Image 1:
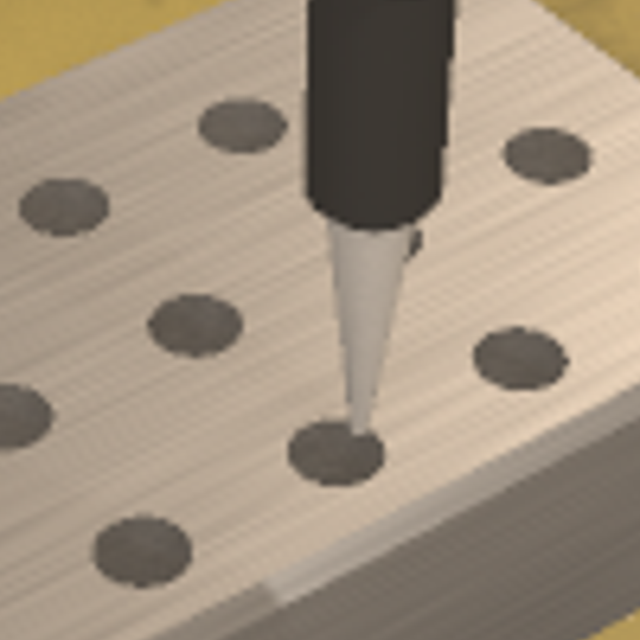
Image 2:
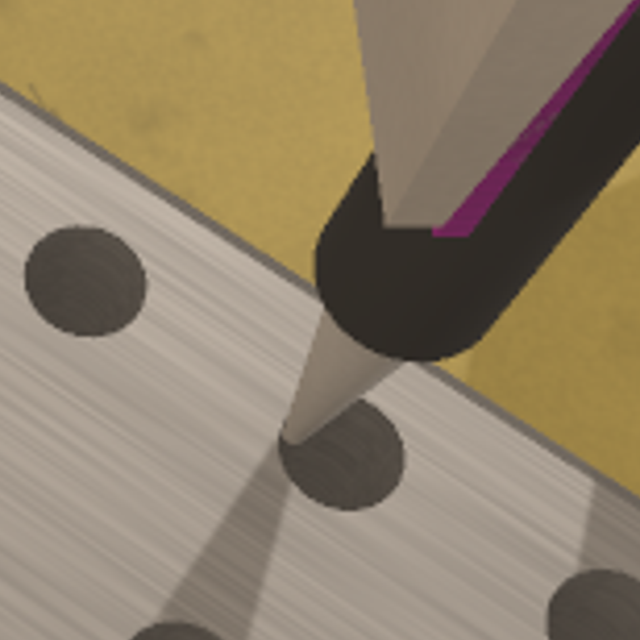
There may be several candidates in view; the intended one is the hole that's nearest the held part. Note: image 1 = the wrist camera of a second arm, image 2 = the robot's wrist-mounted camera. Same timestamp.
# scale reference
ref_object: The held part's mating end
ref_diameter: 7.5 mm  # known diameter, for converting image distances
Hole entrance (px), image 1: (336, 452)
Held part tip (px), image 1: (359, 430)
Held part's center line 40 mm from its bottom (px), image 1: (381, 25)
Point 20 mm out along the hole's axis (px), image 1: (345, 262)
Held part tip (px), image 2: (293, 433)
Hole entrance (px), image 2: (341, 451)
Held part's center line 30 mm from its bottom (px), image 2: (431, 242)
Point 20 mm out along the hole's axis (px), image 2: (433, 331)
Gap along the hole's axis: 0.2 mm
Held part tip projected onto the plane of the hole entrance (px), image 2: (293, 434)
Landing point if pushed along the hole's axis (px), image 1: (359, 431)
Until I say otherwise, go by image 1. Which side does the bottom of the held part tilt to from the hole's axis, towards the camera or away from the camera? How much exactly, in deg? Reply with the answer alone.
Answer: Away, 0.1°
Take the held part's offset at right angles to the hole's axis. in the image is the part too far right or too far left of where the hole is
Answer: too far right
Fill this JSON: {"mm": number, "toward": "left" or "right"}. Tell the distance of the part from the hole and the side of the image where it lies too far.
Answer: {"mm": 1.8, "toward": "right"}
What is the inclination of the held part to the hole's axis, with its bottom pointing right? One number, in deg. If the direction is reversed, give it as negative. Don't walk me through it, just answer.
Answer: 0.0
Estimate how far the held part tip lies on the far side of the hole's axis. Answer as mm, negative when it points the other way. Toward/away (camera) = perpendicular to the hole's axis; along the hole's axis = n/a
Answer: +2.7
